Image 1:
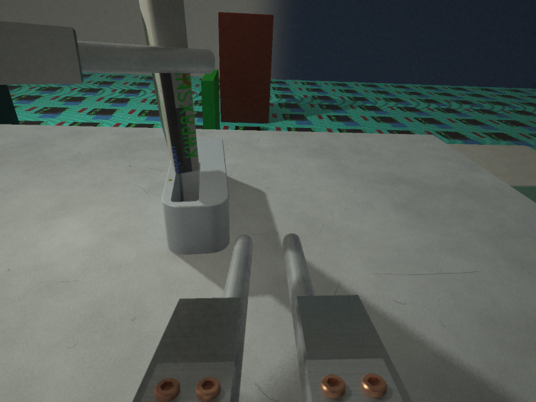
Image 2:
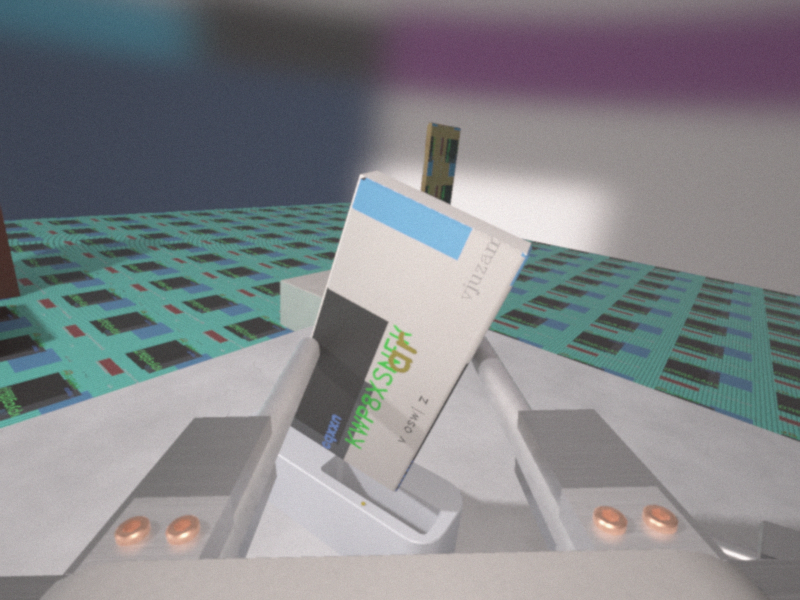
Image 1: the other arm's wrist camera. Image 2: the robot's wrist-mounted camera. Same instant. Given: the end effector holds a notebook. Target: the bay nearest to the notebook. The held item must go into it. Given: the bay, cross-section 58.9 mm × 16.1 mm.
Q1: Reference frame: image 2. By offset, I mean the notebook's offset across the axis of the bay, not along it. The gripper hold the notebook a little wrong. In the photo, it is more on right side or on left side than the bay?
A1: Left side
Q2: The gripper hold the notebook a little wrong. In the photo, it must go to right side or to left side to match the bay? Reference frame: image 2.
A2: Right side
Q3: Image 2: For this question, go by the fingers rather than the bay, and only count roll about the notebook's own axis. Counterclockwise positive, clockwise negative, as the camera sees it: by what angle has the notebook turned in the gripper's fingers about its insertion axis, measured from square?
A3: -24°
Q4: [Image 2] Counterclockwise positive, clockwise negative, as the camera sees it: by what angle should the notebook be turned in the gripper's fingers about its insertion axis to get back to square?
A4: 24°
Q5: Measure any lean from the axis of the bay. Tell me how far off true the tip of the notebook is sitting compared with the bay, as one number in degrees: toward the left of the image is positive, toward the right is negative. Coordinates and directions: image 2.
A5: 14°
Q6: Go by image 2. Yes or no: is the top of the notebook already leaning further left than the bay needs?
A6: no
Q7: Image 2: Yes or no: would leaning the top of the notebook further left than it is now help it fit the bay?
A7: yes
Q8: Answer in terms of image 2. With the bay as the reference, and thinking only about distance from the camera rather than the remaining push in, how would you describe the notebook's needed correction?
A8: Closer to the camera
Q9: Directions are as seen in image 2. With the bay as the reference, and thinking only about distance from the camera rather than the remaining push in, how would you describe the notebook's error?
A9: Further from the camera than the target
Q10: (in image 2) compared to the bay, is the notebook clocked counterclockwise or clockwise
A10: counterclockwise
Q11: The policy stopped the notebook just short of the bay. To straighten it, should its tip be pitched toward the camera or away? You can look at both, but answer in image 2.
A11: Its tip should be pitched toward the camera.
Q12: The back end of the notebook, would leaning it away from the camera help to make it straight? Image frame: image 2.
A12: Yes
